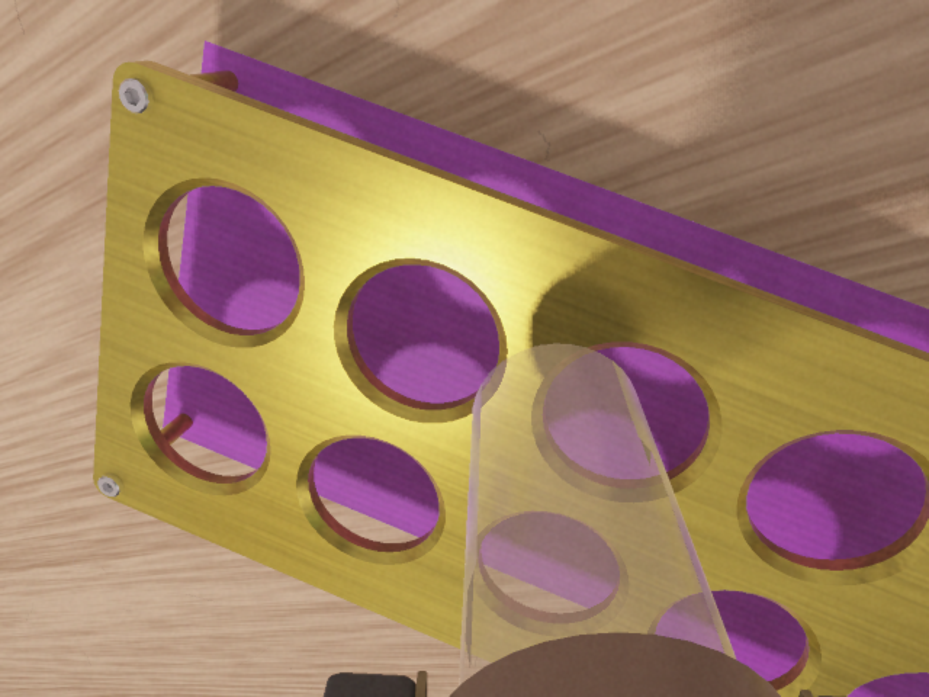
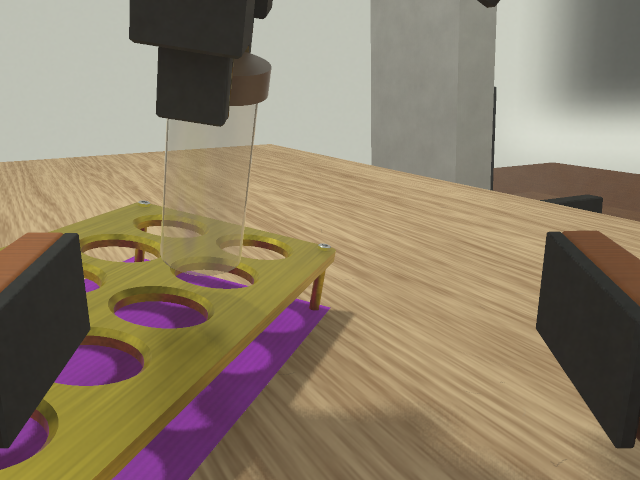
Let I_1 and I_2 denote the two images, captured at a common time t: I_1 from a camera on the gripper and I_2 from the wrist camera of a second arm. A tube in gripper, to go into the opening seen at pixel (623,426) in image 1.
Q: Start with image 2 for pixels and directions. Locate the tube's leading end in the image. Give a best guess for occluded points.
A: (200, 256)

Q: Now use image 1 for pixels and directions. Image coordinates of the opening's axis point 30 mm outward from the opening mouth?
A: (616, 527)

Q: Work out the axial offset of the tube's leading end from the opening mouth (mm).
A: 15.4

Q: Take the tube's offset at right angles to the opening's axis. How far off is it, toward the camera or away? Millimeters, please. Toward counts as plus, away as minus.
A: +9.2 mm

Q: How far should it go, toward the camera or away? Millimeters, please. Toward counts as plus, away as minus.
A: -9.2 mm

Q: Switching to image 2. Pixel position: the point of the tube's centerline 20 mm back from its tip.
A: (204, 206)

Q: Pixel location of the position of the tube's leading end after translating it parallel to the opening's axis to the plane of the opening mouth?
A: (196, 297)

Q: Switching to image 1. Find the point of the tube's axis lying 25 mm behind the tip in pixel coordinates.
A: (569, 510)

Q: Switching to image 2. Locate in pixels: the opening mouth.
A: (162, 305)

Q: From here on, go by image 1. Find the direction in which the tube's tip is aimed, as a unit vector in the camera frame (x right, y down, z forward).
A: [0.04, -0.44, 0.90]

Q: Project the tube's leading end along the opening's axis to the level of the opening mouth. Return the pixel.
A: (564, 374)

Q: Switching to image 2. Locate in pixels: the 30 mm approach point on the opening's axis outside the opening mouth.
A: (170, 221)

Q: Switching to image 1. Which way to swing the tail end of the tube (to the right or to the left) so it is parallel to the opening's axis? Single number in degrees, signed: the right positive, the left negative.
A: -11

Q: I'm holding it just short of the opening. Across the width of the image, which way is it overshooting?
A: To the left.

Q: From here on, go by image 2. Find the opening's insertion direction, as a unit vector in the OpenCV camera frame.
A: [-0.15, 0.95, 0.29]

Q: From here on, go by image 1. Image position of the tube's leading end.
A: (554, 415)
